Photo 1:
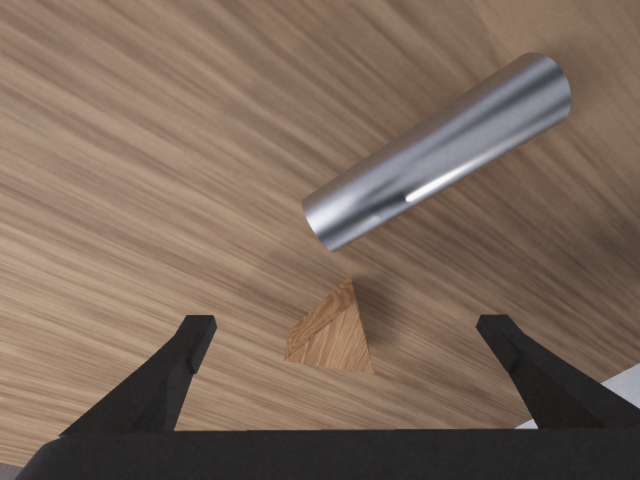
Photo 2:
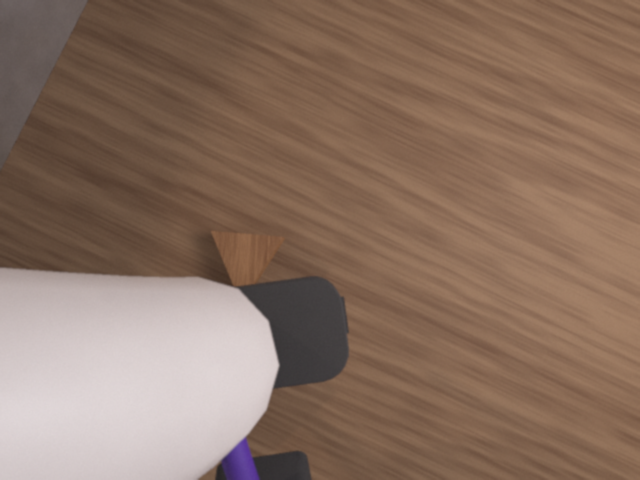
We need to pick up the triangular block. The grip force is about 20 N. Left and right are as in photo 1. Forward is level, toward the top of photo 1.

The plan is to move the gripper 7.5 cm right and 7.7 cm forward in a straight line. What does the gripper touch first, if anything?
Nothing
